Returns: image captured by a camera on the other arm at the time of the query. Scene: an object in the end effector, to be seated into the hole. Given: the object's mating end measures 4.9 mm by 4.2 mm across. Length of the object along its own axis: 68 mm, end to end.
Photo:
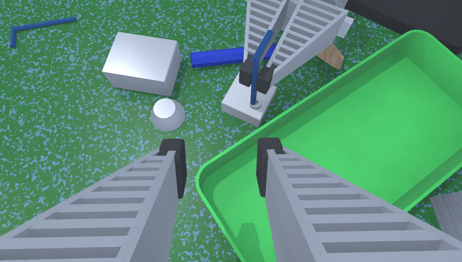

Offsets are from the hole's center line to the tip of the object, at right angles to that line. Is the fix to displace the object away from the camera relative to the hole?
Yes
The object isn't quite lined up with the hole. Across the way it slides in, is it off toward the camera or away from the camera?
toward
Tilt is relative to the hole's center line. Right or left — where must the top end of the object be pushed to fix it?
It must be pushed to the right.
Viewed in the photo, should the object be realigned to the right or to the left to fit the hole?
Right
